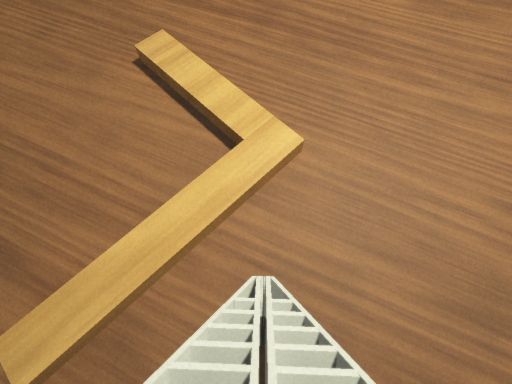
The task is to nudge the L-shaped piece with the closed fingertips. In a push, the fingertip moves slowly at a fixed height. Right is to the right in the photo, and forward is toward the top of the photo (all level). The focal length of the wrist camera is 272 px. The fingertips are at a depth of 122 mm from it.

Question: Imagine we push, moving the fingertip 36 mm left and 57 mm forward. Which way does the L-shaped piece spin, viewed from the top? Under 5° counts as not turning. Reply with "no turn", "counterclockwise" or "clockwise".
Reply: no turn
